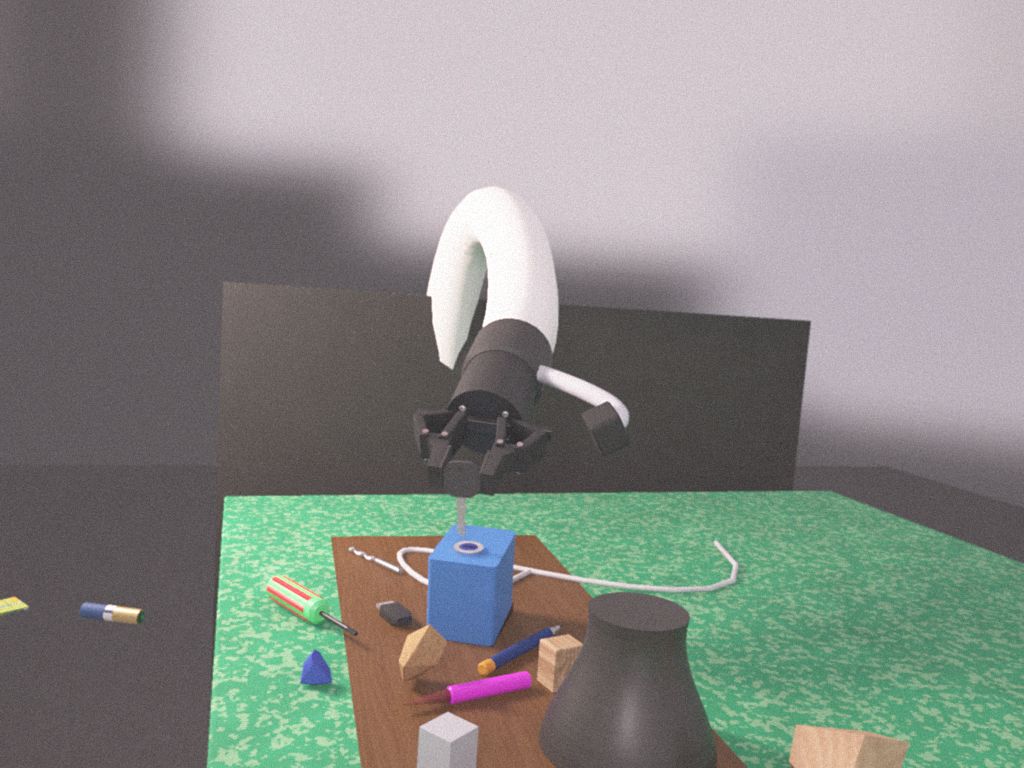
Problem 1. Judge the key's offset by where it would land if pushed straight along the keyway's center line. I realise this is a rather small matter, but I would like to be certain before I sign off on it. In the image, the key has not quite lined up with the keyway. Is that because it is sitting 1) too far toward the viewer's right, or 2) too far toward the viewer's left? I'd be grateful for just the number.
2

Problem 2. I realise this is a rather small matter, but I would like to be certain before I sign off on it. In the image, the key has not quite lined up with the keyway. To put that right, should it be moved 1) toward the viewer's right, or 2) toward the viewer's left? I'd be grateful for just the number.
1

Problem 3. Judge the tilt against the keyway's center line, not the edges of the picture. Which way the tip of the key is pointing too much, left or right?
It points too much to the right.

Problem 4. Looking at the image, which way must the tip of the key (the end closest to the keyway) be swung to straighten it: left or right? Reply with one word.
left

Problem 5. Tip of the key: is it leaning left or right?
Right.
